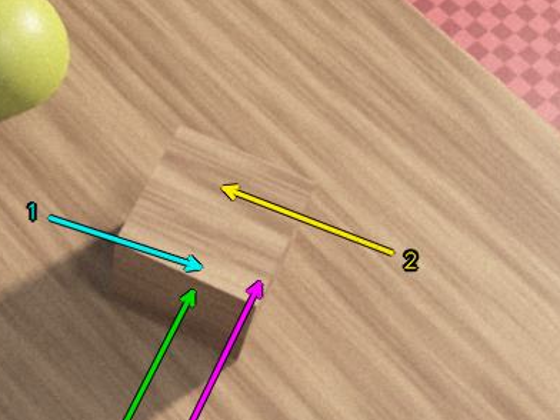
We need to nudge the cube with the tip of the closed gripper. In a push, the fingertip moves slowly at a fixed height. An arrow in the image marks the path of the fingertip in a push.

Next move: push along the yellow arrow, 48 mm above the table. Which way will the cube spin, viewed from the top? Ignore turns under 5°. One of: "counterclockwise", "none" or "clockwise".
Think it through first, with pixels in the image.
The push goes from [391, 252] to [224, 188].
In the image, it goes mostly left.
The center of mass is at [209, 245]. Projected to the push's height, it's at [215, 218].
The push's line passes above the center of mass.
Pushing left, above the center of mass, turns it counterclockwise.
Answer: counterclockwise
